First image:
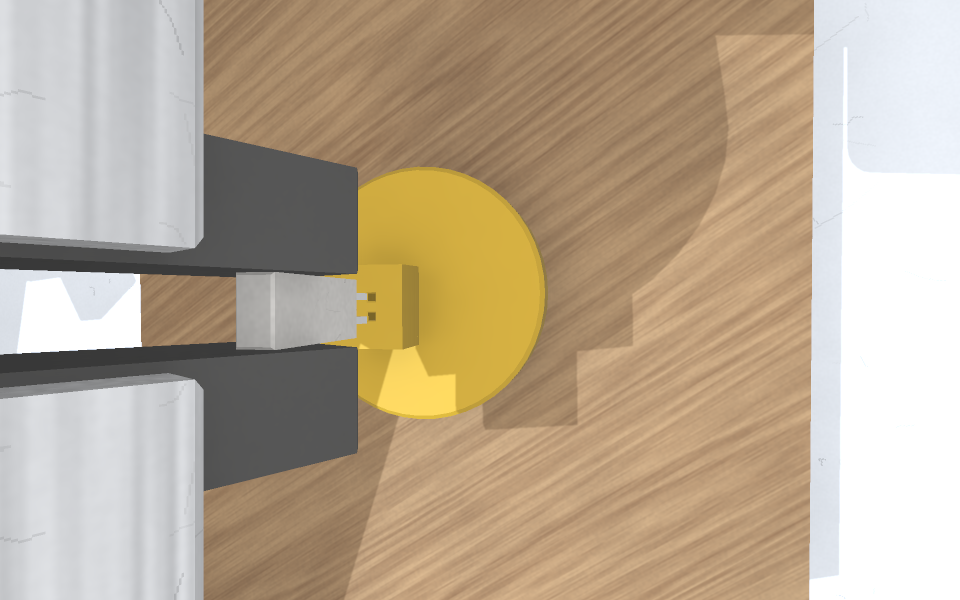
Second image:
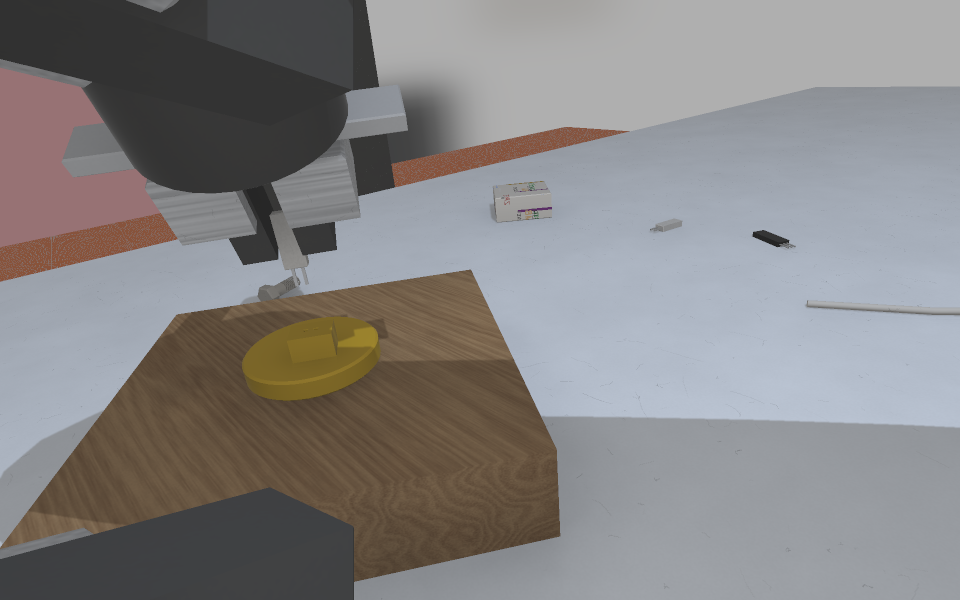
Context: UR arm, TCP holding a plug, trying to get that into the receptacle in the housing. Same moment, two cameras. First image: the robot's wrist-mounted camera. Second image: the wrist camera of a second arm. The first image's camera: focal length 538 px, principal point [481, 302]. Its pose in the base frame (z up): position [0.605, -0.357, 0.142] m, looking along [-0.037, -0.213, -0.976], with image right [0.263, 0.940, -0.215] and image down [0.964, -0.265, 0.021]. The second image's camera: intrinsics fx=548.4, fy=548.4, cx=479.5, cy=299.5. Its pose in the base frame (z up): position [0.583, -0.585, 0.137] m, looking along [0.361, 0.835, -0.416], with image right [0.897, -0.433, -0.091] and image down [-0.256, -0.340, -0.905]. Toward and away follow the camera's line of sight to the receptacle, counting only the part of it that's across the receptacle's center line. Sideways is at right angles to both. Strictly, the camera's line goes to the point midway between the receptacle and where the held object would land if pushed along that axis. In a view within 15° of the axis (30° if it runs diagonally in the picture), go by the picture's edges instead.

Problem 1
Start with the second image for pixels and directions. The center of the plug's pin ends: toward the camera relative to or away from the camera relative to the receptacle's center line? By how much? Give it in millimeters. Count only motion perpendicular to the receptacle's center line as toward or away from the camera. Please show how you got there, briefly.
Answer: The second image: tip at [302, 285], receptacle at [310, 329]
The first image: tip at [363, 308], receptacle at [371, 306]
Let g be the gap along the axis, d the offset away from the second image's camera, and s the offset to the right in the second image
s ≈ 0.8 mm
In the second image it looks 16.3 mm out along the axis: 0.91 g + 0.42 d = 16.3
In the first image it looks 1.2 mm out along the axis: 0.41 g - 0.91 d - 0.12 s = 1.2
Solving: g = 15.4 mm, d = 5.5 mm
Final answer: Away, 5.5 mm
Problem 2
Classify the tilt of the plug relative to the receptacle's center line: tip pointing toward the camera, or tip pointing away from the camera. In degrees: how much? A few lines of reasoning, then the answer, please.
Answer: If it were straight, the plug would be seen about 70° from end-on
It's seen about 71° from end-on
Its tail end leans 71 - 70 = 1° away from the camera, so its tip points toward the camera
Final answer: Toward, 1 degree
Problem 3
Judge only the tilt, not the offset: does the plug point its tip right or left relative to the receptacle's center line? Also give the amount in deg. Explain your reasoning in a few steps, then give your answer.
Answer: Tip at [302, 285]
20 mm back along its center line: [287, 231]
If it were straight, that would be at [289, 231]
The difference has a component of 1.1 px left
At about 3.06 px/mm, that's 1.1 / 3.06 = 0.4 mm
Its tail end leans asin(0.4 / 20) = 1° that way, so its tip points right
Final answer: Right, 1 degree
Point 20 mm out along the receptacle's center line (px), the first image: [314, 310]
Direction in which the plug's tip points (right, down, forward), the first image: [0.20, 0.00, 0.98]
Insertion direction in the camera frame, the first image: [0.22, -0.02, 0.98]
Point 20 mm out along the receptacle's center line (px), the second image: [298, 278]
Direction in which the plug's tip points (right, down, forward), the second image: [0.11, 0.91, 0.40]
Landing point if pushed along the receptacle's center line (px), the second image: [311, 323]
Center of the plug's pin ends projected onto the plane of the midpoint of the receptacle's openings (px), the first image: [400, 305]
